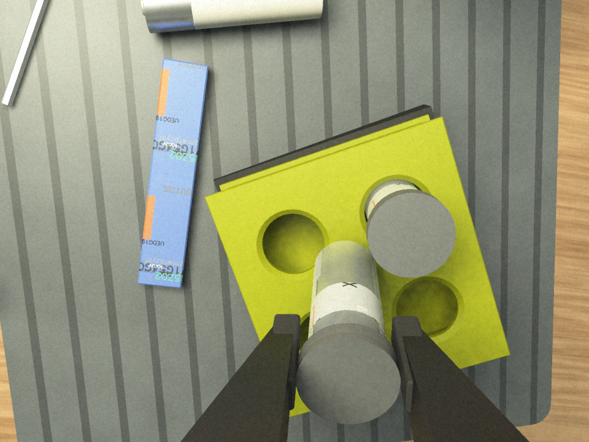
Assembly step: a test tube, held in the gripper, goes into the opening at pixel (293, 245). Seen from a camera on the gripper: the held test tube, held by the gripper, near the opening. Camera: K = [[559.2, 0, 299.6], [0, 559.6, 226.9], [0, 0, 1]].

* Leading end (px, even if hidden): x=345, y=267
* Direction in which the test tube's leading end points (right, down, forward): [0.06, -0.38, 0.92]
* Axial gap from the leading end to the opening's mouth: 8.0 mm
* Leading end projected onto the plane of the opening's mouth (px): x=344, y=261
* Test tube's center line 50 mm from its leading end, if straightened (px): x=350, y=320

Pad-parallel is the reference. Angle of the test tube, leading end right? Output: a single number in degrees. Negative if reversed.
1

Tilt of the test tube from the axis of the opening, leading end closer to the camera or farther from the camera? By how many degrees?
Closer, 10 degrees

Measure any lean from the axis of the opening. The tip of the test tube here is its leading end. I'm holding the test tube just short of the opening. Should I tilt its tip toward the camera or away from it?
Away from the camera.

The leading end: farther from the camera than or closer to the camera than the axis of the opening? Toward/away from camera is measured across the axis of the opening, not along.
Farther

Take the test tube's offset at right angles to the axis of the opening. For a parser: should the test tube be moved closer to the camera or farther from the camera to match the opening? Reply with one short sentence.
It should be moved closer to the camera.

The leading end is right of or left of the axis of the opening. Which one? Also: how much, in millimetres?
Right, 19.6 mm

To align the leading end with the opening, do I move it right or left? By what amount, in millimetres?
Left, 19.6 mm
